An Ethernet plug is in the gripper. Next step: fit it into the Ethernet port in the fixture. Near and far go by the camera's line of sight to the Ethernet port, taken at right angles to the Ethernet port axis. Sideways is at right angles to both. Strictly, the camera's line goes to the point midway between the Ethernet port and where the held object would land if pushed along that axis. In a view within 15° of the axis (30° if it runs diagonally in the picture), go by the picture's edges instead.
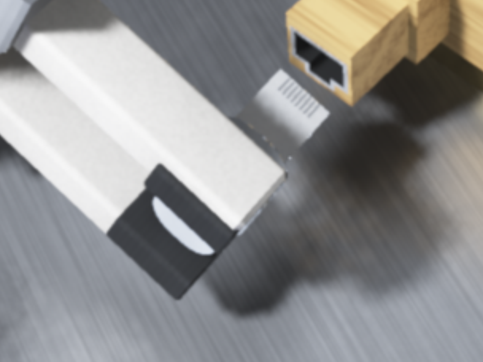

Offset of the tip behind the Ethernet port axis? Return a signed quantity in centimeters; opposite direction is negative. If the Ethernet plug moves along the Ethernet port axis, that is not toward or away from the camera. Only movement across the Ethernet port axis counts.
-0.1
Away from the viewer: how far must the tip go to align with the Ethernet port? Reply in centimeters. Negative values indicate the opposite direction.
+0.1
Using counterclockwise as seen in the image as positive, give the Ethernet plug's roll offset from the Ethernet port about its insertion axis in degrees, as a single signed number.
-23
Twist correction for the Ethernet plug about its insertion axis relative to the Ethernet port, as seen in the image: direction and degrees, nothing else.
counterclockwise 23°
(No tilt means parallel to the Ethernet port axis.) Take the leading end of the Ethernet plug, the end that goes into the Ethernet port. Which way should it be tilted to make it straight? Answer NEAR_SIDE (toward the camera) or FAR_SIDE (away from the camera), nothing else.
NEAR_SIDE
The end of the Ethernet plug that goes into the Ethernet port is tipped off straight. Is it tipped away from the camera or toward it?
away
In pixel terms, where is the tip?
(299, 98)
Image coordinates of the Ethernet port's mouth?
(319, 59)
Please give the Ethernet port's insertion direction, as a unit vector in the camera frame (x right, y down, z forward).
[0.68, -0.54, 0.50]
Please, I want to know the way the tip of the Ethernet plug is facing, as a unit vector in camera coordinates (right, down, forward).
[0.57, -0.51, 0.64]
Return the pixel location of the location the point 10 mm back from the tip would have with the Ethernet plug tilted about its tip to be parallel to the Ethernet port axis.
(261, 133)
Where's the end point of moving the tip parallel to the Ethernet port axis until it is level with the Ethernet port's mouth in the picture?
(331, 68)
